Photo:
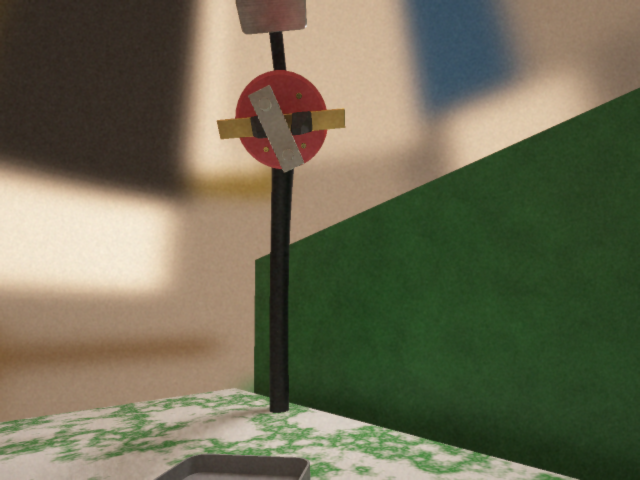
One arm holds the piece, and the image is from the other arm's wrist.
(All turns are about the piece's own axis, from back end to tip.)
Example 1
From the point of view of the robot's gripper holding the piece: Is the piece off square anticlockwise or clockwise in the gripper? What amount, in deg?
19° clockwise

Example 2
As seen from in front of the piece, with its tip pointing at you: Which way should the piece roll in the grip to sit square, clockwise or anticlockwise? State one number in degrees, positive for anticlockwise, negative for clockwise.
-19

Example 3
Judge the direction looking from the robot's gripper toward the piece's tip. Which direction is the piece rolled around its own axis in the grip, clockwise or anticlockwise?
clockwise

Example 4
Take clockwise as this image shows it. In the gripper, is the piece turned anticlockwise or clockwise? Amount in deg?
19° anticlockwise
